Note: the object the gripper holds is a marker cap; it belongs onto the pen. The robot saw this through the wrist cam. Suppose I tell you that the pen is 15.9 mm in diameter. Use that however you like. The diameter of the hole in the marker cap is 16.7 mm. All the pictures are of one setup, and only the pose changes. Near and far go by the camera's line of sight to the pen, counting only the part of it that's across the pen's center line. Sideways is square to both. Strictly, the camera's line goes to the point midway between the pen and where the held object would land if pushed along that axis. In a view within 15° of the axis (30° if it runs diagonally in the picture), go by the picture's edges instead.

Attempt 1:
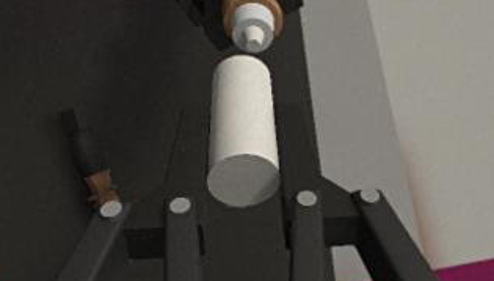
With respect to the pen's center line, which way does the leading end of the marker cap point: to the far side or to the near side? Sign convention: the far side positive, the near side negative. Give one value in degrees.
0
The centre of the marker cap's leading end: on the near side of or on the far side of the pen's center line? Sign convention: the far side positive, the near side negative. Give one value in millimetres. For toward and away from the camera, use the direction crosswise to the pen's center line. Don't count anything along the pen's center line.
6.6
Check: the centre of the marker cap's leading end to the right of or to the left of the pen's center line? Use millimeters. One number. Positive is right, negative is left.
-4.1
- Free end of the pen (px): (253, 45)
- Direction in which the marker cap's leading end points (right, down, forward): [-0.11, -0.55, 0.83]

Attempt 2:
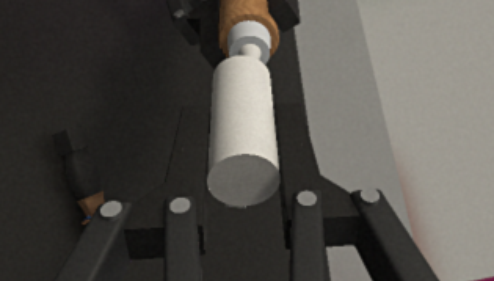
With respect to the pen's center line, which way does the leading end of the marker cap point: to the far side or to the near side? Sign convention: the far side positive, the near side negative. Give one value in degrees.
-2
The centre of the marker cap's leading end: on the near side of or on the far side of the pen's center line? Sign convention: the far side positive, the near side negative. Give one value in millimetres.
2.6
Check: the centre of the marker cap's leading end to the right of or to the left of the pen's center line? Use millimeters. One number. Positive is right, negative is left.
-3.1
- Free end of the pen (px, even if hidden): (250, 63)
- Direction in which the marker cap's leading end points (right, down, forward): [-0.11, -0.55, 0.83]

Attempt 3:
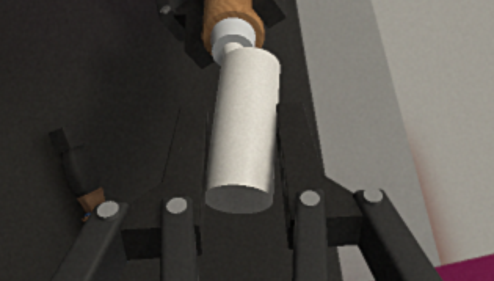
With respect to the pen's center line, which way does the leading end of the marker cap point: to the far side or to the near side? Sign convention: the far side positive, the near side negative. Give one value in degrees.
-18
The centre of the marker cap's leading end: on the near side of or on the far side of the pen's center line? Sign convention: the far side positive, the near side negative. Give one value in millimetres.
-1.0
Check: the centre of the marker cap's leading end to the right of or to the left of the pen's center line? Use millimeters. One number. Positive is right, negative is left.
5.8
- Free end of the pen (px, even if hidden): (233, 62)
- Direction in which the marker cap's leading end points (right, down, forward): [0.01, -0.78, 0.62]

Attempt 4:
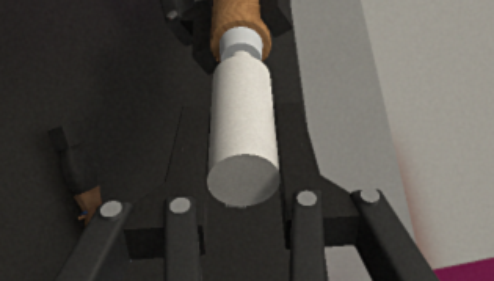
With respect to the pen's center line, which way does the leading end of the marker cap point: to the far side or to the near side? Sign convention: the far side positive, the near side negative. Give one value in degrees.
0
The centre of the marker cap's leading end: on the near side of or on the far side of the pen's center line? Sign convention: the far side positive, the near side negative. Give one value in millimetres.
0.0
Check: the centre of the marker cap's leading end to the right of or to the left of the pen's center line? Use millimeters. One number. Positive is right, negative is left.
0.0
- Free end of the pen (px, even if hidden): (241, 71)
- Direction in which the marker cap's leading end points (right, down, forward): [-0.11, -0.55, 0.83]

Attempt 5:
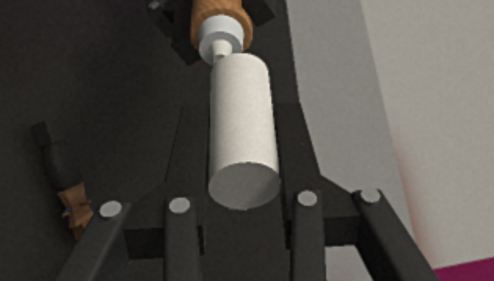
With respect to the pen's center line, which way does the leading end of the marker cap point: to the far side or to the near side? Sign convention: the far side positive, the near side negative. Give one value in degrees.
-4
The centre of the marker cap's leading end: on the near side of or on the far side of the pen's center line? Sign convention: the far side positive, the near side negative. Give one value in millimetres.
4.7
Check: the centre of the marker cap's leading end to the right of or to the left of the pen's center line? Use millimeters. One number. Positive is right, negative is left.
6.4
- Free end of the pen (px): (220, 60)
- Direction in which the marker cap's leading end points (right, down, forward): [-0.13, -0.61, 0.78]

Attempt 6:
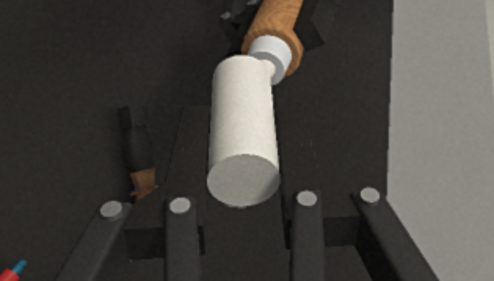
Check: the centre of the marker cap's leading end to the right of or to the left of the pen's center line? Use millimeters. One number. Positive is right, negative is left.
-5.8
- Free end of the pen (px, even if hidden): (260, 79)
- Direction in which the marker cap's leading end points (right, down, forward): [-0.11, -0.55, 0.83]

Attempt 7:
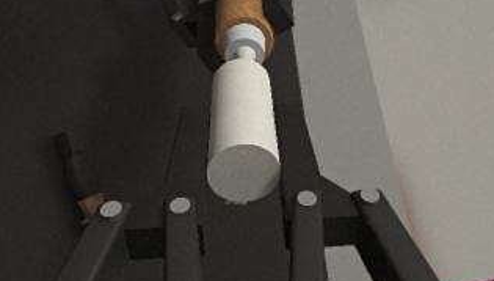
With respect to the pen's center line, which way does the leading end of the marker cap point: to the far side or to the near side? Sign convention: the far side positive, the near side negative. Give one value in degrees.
3
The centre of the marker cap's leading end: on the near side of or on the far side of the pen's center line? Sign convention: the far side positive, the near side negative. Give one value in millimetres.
1.3
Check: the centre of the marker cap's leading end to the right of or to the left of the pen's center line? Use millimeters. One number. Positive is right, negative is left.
-1.4
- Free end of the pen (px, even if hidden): (245, 65)
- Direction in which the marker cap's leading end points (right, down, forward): [-0.12, -0.47, 0.88]

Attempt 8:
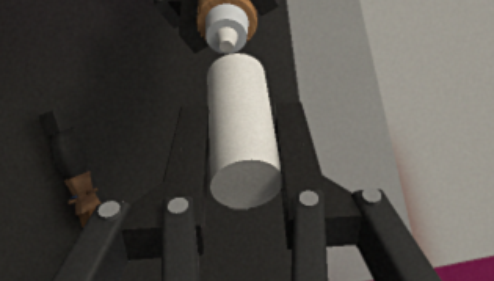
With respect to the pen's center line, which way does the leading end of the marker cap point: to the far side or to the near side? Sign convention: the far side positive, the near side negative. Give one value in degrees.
-3
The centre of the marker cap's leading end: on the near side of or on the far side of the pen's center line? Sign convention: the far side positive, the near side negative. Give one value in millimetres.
5.0
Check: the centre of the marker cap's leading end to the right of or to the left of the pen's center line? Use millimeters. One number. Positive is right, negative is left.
3.3
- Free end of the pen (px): (226, 46)
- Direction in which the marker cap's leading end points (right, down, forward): [-0.16, -0.59, 0.79]
